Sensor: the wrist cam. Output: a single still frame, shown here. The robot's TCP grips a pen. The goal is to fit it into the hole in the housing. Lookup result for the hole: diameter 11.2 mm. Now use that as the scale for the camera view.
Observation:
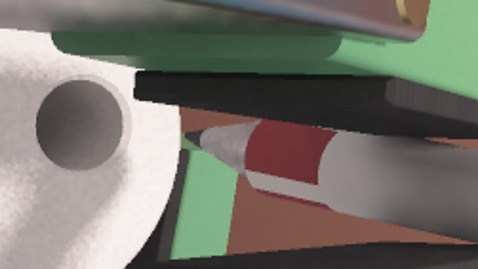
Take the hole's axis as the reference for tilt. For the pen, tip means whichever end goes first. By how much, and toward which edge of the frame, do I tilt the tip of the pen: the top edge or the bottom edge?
5° toward the bottom edge

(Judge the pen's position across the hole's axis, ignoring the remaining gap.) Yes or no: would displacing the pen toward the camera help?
Yes

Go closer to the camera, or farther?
Closer.

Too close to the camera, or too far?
Too far.
